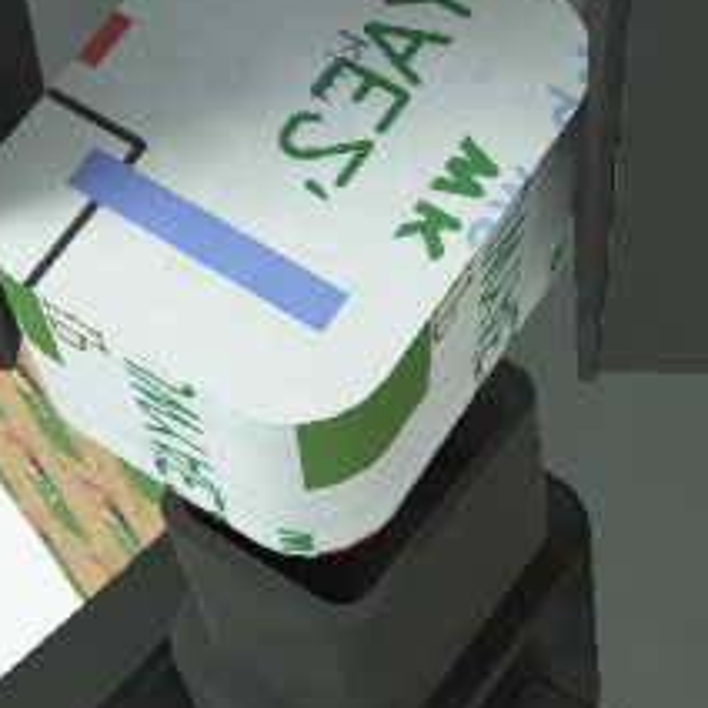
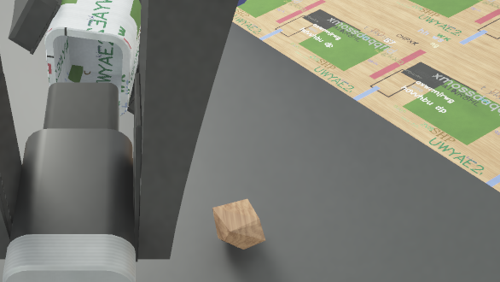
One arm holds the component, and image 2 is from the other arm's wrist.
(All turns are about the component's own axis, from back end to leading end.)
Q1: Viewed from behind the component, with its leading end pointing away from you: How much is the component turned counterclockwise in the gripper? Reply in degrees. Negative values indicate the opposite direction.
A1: -31
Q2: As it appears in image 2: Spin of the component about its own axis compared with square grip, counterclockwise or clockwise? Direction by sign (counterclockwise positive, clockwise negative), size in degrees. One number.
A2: +31
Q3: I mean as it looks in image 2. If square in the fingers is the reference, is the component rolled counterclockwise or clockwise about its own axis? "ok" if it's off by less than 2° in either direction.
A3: counterclockwise
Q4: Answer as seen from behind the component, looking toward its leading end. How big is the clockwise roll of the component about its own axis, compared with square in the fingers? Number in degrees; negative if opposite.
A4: +31
